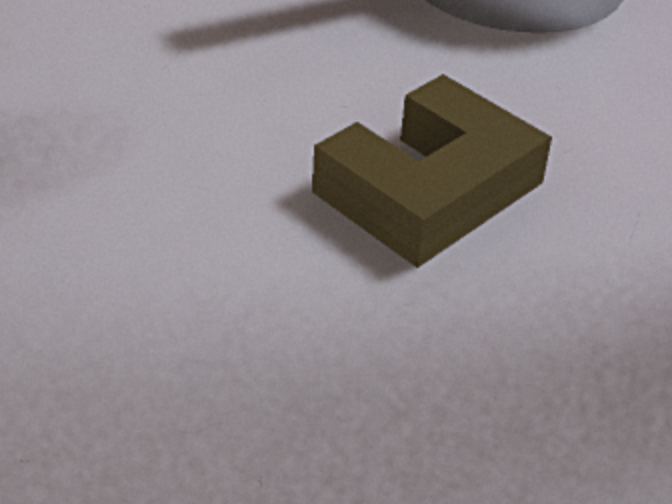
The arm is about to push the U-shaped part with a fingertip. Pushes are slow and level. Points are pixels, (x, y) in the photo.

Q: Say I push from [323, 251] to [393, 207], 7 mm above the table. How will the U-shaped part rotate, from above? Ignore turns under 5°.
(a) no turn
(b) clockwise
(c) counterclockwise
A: a
